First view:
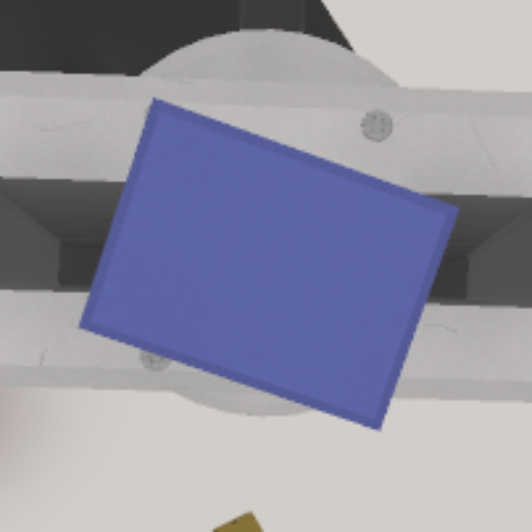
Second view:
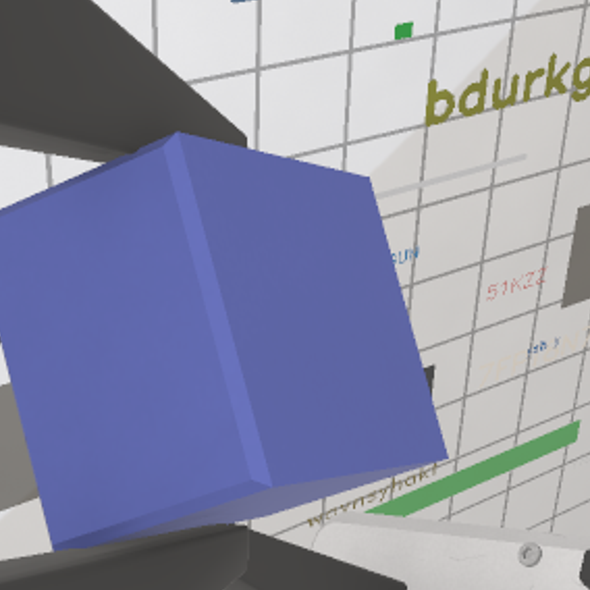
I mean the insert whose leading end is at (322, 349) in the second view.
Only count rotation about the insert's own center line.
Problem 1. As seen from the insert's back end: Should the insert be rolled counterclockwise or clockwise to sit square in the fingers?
clockwise
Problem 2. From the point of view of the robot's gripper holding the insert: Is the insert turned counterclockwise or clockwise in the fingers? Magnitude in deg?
counterclockwise, 17 deg
